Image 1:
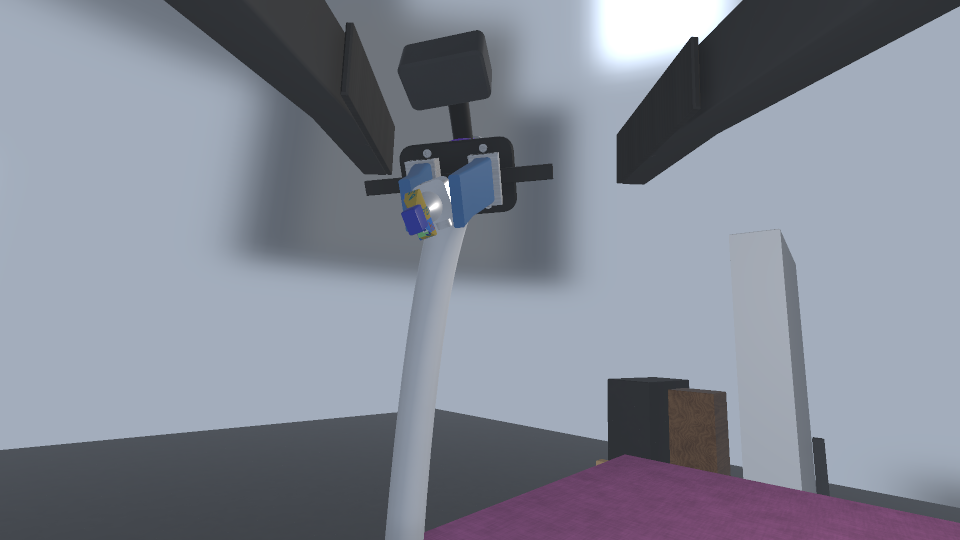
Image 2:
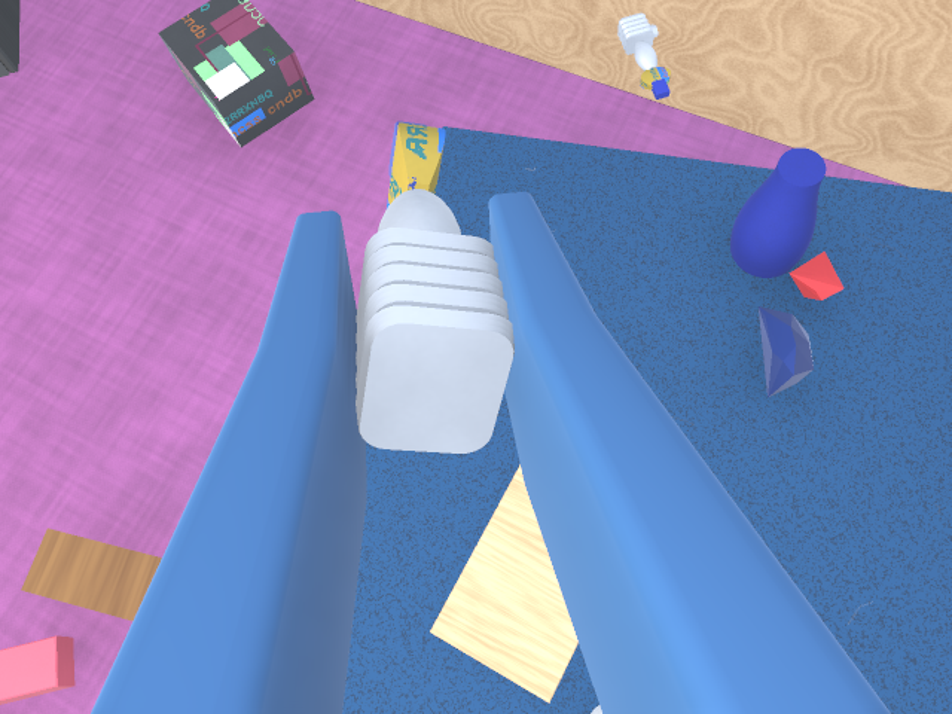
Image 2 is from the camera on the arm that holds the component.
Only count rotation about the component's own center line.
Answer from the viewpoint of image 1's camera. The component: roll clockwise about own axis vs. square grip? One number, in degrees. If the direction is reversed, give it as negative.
-14
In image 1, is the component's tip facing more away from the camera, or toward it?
toward
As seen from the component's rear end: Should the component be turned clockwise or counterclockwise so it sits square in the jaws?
counterclockwise
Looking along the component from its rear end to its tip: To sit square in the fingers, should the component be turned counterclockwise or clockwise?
counterclockwise
